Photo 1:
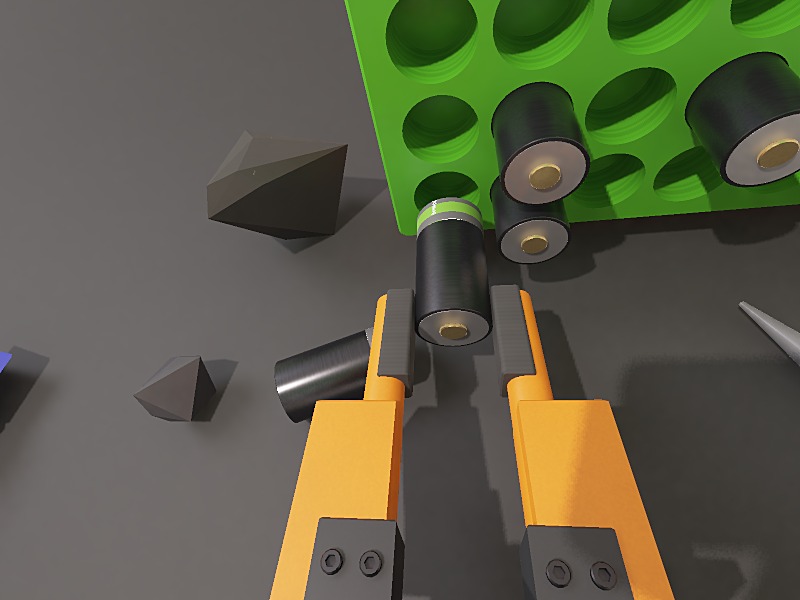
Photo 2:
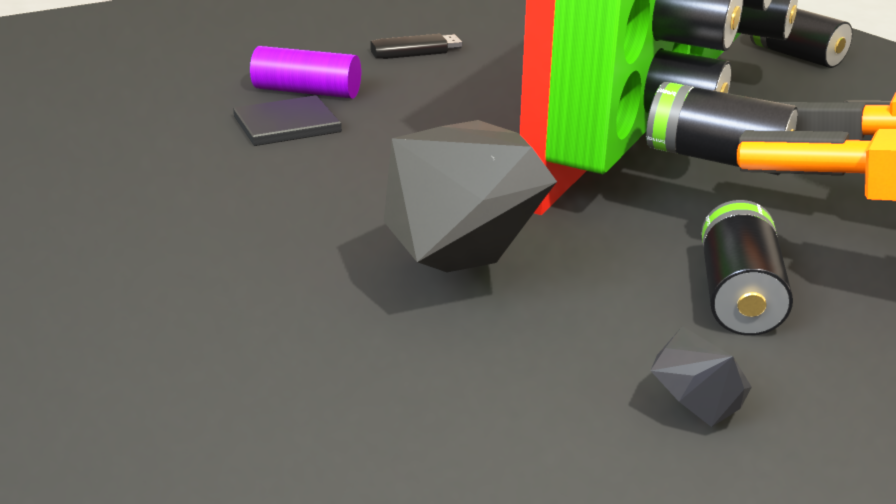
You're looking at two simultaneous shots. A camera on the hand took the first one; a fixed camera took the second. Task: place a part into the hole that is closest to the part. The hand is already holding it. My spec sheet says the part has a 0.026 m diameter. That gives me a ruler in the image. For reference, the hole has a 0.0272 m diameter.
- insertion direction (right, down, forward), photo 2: [-0.87, -0.25, 0.42]
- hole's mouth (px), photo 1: (446, 197)

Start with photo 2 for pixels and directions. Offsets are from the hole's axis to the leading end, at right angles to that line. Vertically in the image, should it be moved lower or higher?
Higher
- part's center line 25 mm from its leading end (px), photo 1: (451, 270)
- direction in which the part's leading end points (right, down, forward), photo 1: [0.05, -0.82, 0.57]
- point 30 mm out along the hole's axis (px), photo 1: (448, 253)
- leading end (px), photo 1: (449, 221)
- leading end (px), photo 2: (657, 114)
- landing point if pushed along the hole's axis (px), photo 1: (448, 201)
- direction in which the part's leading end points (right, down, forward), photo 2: [-0.87, -0.25, 0.42]
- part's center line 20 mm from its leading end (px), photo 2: (708, 125)
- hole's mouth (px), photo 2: (629, 105)
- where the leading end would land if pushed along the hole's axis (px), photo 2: (629, 109)

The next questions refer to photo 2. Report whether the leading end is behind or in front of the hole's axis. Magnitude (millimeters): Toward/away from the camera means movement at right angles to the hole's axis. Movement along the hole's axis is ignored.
1.5 mm behind

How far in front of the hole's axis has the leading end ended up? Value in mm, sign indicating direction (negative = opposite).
-1.5
